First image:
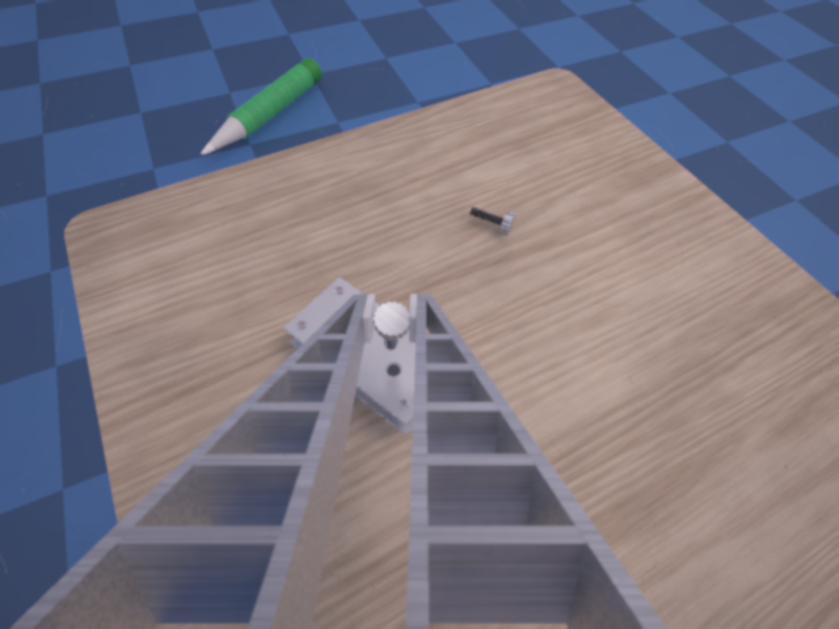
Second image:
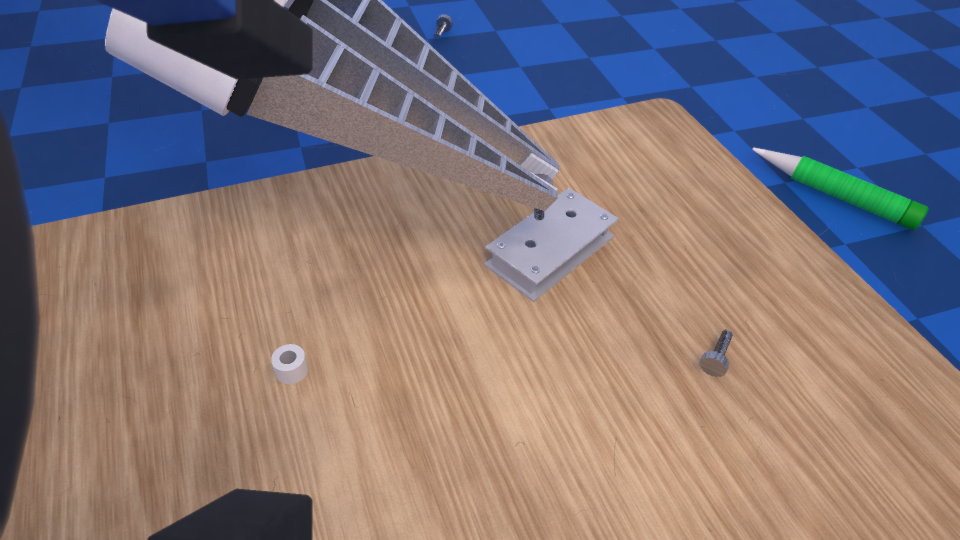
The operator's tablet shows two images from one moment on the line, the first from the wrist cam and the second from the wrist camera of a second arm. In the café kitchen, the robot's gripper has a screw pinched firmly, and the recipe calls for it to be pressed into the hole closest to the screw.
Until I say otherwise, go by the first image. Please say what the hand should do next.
Swing the screw's tail end 3° to the left and 6° further from the camera, pivoting on its leading end. Shift the screw 2 mm nearer to the camera. Then guide it straight in.
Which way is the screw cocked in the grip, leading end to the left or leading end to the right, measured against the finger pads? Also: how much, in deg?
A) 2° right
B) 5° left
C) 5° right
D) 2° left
B
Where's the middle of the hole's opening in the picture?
(393, 369)
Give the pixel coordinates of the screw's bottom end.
(390, 344)
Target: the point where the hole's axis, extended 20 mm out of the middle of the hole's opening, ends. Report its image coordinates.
(392, 345)
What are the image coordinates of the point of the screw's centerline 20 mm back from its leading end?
(392, 321)
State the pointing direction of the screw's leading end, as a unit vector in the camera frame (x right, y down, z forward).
[-0.09, 0.44, 0.89]
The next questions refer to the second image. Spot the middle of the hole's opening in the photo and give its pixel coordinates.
(530, 242)
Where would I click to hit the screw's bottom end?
(539, 217)
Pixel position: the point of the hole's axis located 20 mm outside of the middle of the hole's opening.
(534, 212)
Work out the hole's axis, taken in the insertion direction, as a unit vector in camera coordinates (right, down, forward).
[-0.05, 0.68, 0.73]
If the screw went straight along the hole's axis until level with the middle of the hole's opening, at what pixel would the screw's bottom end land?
(535, 242)
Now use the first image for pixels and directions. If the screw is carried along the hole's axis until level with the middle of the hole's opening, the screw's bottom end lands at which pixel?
(391, 363)
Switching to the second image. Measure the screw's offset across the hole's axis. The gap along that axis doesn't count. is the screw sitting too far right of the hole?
yes
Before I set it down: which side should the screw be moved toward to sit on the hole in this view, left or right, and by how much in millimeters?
Left, 2 millimeters
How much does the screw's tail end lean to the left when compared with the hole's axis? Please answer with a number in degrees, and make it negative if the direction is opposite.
6
